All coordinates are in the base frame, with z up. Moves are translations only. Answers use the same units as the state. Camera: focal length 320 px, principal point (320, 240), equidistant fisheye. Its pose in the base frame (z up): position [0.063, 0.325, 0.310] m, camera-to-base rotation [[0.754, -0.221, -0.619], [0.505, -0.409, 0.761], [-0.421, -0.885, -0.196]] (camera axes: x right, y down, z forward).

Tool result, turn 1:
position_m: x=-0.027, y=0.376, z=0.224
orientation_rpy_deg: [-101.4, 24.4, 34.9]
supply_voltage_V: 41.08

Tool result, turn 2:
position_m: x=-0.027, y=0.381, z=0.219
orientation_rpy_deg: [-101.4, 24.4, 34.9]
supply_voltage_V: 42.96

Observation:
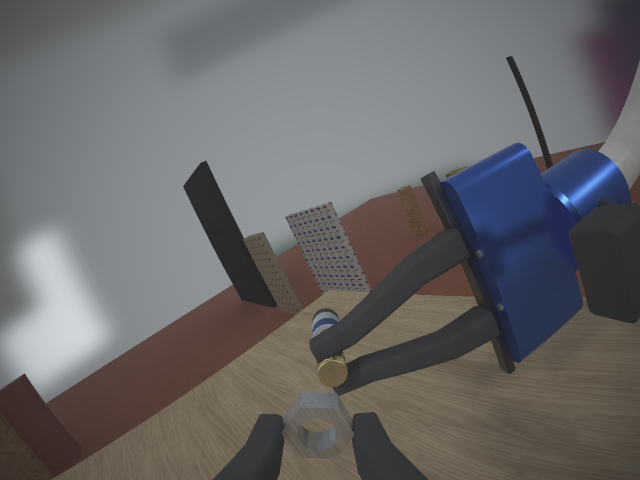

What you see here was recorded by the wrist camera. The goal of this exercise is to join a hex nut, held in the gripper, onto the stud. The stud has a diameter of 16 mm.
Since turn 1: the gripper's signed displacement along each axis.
x=0.000, y=0.005, z=-0.005

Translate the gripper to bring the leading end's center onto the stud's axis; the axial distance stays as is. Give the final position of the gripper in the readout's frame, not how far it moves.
x=-0.019, y=0.389, z=0.224

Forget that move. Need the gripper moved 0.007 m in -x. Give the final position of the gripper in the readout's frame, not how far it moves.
x=-0.034, y=0.381, z=0.219
